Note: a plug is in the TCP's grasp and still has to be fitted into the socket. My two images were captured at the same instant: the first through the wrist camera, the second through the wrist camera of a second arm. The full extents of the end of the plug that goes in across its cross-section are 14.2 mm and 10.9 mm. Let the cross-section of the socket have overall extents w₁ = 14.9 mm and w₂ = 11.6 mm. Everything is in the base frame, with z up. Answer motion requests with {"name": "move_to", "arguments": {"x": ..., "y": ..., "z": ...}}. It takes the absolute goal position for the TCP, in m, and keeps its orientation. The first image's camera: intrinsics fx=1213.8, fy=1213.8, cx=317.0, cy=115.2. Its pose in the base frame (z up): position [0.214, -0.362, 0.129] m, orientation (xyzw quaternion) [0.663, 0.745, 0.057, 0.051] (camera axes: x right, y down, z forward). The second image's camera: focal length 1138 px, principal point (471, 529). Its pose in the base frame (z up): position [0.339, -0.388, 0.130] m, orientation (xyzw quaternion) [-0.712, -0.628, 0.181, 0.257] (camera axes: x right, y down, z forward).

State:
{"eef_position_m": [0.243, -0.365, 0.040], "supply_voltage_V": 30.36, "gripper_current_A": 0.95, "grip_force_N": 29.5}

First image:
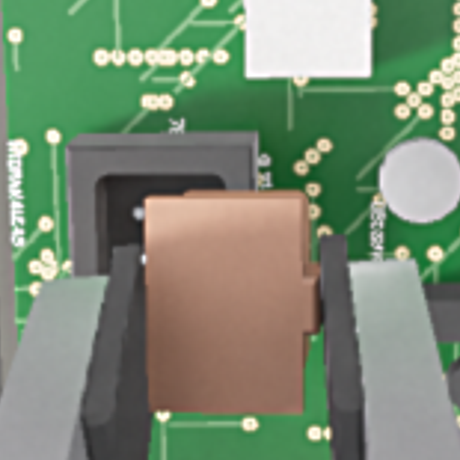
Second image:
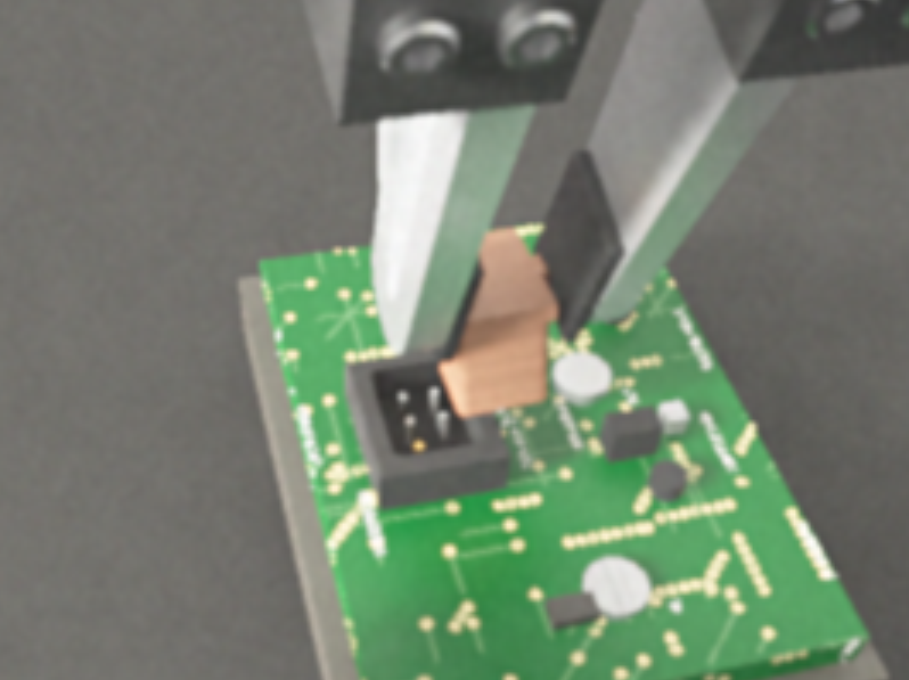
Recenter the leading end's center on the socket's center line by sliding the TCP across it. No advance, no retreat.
{"name": "move_to", "arguments": {"x": 0.244, "y": -0.373, "z": 0.040}}
